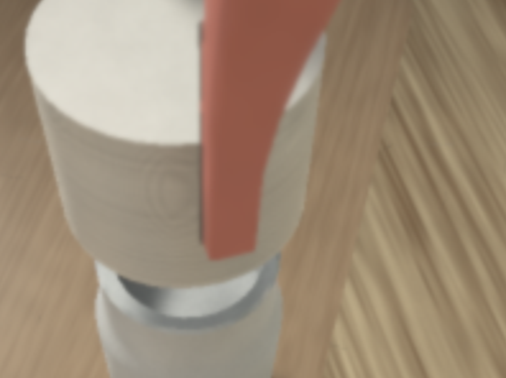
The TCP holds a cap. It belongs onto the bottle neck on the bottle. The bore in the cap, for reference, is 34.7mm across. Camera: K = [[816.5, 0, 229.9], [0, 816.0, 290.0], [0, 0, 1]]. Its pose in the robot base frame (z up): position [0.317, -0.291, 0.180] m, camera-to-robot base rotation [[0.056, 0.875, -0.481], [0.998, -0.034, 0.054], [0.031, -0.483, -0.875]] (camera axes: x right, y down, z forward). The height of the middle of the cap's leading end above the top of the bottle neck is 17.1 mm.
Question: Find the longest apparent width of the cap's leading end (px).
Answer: 241 px

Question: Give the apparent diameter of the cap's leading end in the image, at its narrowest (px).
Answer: 184 px

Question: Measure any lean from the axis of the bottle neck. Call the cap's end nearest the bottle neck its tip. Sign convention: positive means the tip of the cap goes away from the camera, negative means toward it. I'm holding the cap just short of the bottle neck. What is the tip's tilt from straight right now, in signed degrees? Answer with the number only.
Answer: -5

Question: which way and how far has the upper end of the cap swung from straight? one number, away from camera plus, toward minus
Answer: +5°

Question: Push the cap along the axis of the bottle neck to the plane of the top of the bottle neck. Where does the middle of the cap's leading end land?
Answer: (186, 246)

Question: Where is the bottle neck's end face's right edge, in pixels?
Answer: (276, 247)

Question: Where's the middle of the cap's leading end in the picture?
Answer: (184, 189)

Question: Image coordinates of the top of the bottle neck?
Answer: (188, 249)

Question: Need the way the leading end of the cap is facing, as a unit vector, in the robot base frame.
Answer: [0.08, 0.02, -1.00]

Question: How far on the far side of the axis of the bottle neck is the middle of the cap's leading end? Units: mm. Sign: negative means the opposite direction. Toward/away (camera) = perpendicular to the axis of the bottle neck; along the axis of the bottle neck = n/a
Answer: 0.6

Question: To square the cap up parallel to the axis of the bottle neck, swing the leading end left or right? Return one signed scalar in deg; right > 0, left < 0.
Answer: -1

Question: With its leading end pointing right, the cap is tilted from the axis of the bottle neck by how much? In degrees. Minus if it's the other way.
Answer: 1

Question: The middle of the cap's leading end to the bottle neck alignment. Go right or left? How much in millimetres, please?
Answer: Right, 0.3 mm

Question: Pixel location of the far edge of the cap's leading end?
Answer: (182, 104)

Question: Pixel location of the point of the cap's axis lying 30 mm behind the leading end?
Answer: (176, 36)

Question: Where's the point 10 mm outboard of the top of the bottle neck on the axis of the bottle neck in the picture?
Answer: (187, 217)
